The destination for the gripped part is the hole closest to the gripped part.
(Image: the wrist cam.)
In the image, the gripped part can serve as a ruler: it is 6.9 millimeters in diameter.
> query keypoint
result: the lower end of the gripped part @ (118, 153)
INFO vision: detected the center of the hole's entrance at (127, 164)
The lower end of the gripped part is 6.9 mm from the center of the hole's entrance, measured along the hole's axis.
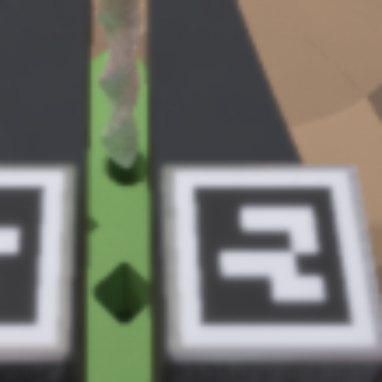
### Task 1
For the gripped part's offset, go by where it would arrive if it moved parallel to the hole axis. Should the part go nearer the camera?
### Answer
No

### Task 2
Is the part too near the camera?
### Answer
Yes

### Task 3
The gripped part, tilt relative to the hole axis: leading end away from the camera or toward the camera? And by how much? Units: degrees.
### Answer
0°
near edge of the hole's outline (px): (127, 183)
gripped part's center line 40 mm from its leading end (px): (118, 11)
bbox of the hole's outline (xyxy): [106, 146, 148, 183]
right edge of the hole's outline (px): (148, 165)
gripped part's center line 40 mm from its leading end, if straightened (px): (118, 11)
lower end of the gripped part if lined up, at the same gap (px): (127, 144)
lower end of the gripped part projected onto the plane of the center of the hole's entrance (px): (118, 173)
